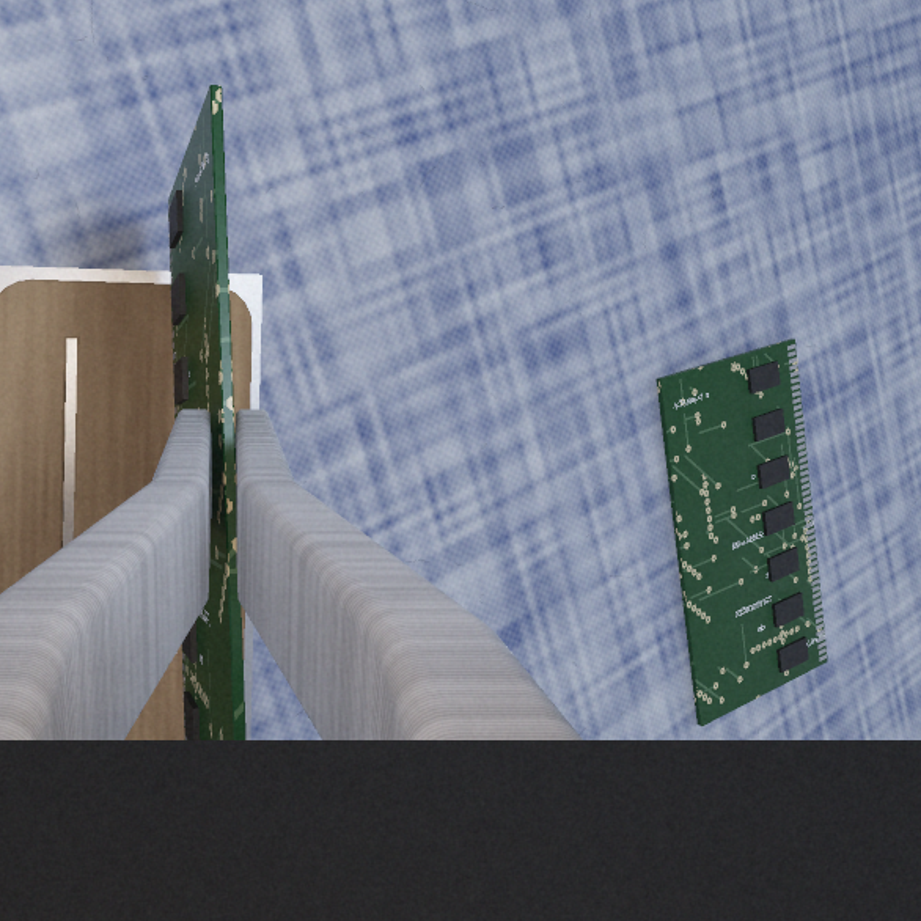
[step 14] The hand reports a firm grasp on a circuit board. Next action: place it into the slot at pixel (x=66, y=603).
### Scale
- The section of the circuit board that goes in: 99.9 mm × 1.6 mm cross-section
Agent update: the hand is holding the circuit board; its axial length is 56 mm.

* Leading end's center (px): (180, 465)
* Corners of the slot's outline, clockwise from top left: (66, 350), (77, 350), (67, 852), (56, 852)
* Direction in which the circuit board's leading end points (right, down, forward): [-0.16, 0.10, 0.98]
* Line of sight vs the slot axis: 15°
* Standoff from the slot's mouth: 7 mm
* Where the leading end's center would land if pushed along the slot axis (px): (176, 460)
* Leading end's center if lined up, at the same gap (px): (65, 613)
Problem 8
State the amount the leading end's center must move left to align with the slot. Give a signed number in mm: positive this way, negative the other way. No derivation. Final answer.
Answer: 21
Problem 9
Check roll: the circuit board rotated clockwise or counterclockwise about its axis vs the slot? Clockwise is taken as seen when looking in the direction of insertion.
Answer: Counterclockwise
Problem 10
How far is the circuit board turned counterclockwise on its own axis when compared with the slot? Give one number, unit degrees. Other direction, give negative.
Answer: 2
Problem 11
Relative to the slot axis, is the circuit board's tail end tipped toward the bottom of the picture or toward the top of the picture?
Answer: Up
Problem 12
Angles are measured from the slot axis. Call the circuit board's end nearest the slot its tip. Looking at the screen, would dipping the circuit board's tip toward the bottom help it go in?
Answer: No
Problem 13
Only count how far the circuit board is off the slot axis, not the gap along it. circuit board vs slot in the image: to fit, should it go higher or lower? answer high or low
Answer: low
